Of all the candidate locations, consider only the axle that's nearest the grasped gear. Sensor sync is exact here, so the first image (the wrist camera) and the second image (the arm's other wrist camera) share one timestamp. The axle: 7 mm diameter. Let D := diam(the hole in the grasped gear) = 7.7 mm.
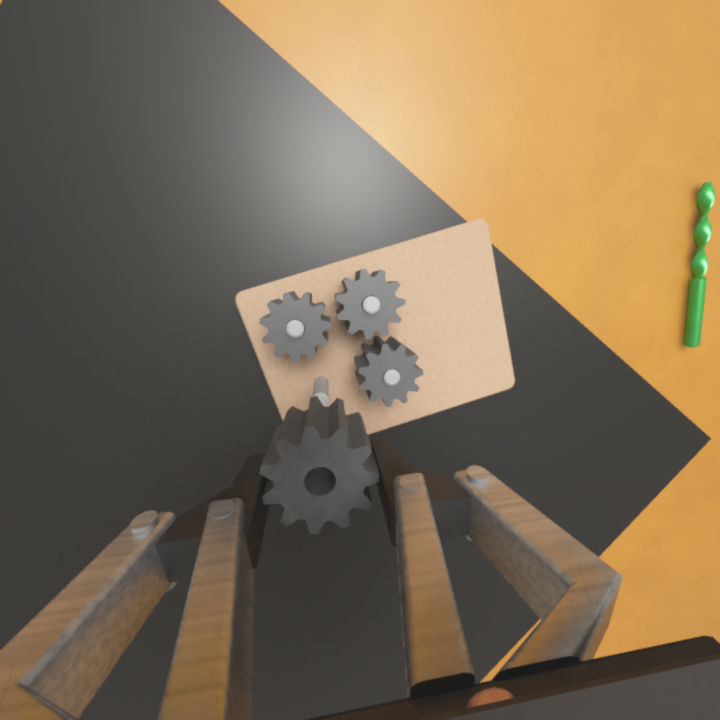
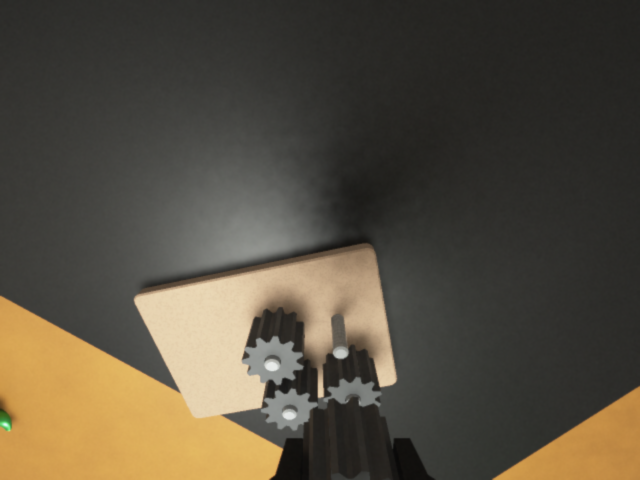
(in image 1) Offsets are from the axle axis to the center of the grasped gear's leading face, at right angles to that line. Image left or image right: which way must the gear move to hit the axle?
Image left

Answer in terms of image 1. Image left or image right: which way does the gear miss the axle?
Image right

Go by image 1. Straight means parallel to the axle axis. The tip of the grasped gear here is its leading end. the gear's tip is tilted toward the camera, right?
no
